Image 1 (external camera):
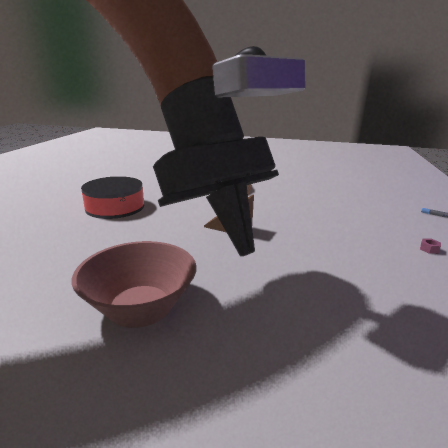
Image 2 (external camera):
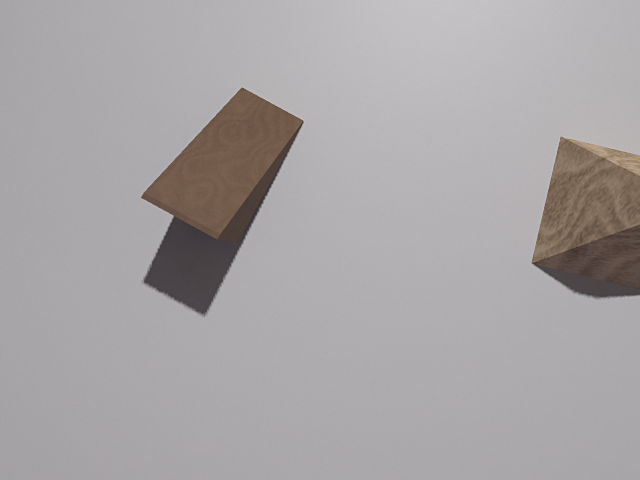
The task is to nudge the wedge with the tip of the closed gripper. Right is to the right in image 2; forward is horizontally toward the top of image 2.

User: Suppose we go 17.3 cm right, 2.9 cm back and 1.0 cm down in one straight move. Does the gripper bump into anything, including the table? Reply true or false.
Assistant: true
